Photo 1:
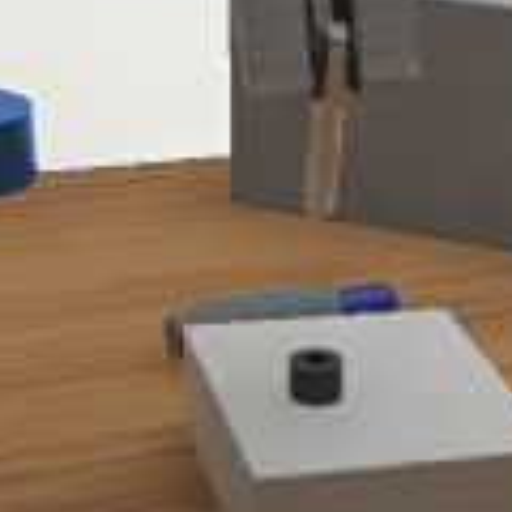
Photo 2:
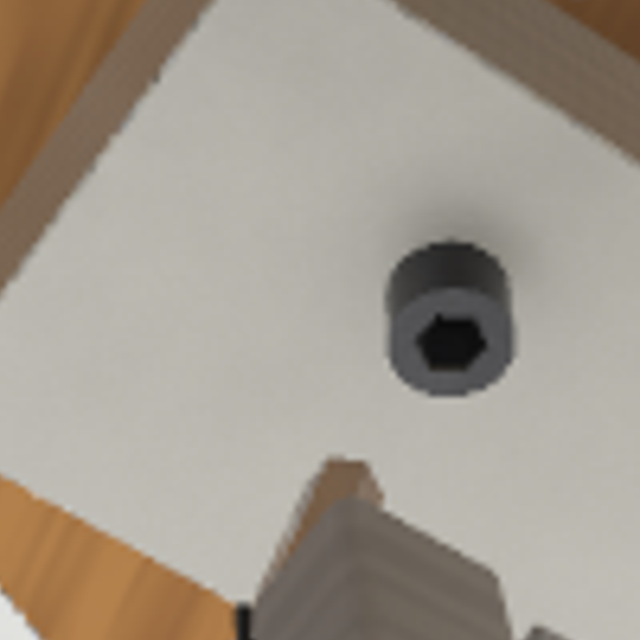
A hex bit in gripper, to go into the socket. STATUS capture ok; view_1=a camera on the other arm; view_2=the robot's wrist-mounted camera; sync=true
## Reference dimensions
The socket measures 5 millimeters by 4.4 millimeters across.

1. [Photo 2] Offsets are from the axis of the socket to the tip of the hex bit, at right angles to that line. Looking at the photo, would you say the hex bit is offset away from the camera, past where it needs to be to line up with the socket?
No
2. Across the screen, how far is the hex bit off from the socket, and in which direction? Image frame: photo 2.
7.2 mm to the left
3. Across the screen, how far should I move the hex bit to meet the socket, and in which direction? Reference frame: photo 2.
7.2 mm to the right
